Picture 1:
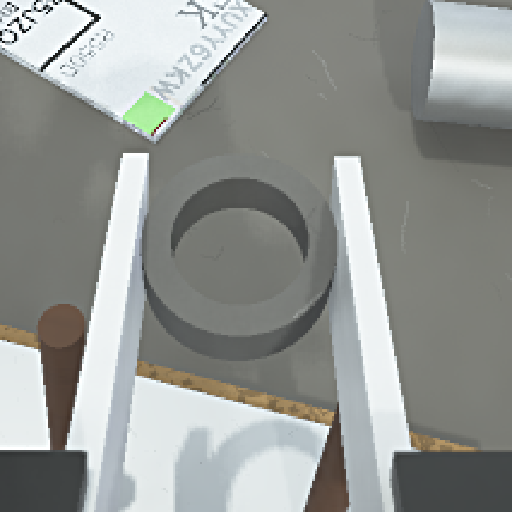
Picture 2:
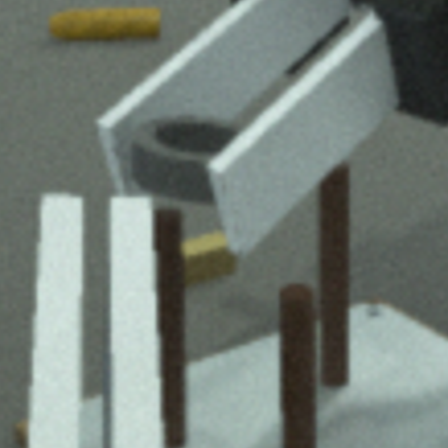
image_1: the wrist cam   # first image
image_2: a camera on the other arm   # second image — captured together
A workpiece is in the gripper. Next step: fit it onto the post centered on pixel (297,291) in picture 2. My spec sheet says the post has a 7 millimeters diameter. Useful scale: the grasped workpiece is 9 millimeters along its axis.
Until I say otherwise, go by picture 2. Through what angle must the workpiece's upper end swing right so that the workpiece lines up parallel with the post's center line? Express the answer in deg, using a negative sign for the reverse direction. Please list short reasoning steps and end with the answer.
Lower end at [196, 178]
10 mm back along its center line: [200, 131]
If it were straight, that would be at [195, 131]
The difference has a component of 4.2 px right
At about 4.93 px/mm, that's 4.2 / 4.93 = 0.9 mm
Its upper end leans asin(0.9 / 10) = 5° that way, so its lower end points left
Answer: -5

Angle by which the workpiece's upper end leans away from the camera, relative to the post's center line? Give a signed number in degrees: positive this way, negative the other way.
+1

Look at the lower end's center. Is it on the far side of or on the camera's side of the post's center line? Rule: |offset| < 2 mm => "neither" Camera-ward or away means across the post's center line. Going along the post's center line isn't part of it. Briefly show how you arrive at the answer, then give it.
Picture 2: lower end at [196, 178], post at [297, 291]
Picture 1: lower end at [238, 267], post at [61, 325]
Let g be the gap along the axis, d the offset away from picture 2's camera, and s the offset to the right in picture 2
s ≈ -19.8 mm
In picture 2 it looks 22.1 mm out along the axis: 0.9 g + 0.44 d + 0.01 s = 22.1
In picture 1 it looks 3.9 mm out along the axis: 0.46 g - 0.78 d - 0.43 s = 3.9
Solving: g = 17.0 mm, d = 15.9 mm
Answer: far side
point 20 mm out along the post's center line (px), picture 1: [55, 255]
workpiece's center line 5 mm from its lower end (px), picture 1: [239, 250]
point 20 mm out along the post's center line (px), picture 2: [296, 195]
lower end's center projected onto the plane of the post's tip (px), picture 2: [198, 256]
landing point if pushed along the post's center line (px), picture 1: [230, 325]
